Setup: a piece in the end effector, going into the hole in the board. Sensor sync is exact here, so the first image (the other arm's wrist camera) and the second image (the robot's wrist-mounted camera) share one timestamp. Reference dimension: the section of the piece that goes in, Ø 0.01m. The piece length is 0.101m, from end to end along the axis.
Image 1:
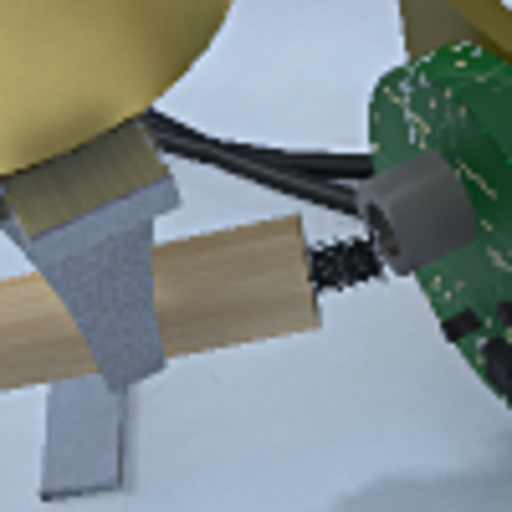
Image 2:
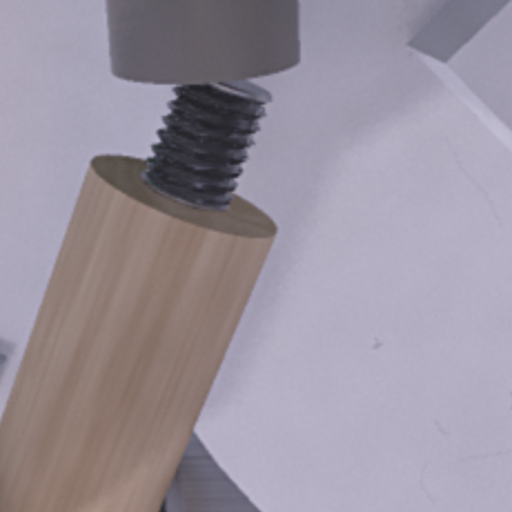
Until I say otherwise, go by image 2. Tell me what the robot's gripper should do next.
Tilt the piece's rear end 23° right and 4° farther from the camera, pivoting on its tip. Move the piece 2.2 mm left and 3.2 mm closer to the camera. Then guide it straight in.
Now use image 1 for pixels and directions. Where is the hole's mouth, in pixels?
(382, 230)
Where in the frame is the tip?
(381, 256)
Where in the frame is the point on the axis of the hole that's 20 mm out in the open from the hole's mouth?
(283, 282)
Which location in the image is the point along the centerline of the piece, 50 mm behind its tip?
(103, 313)
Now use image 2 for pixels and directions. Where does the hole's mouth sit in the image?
(204, 64)
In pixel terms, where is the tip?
(227, 78)
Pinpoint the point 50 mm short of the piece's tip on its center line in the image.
(67, 494)
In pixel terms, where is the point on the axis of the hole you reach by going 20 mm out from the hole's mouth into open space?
(214, 255)
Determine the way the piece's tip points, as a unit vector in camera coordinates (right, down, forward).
[0.32, -0.92, -0.24]
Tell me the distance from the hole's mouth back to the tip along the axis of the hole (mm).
2.3 mm
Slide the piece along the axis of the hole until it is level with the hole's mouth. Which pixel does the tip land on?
(226, 56)
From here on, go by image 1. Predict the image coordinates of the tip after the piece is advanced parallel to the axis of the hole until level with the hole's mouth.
(392, 250)
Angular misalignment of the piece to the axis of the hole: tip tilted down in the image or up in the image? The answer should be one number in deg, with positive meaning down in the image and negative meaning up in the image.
16
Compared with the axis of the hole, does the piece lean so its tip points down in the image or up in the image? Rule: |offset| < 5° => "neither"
Down
